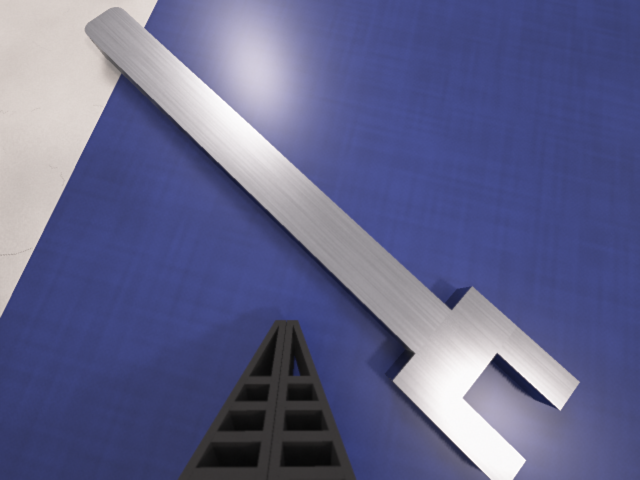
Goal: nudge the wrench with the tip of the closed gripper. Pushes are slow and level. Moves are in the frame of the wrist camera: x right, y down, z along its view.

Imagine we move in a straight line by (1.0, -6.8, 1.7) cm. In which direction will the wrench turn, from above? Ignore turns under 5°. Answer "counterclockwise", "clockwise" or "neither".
neither

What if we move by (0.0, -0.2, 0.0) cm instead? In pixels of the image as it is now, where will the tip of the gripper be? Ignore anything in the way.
(287, 331)
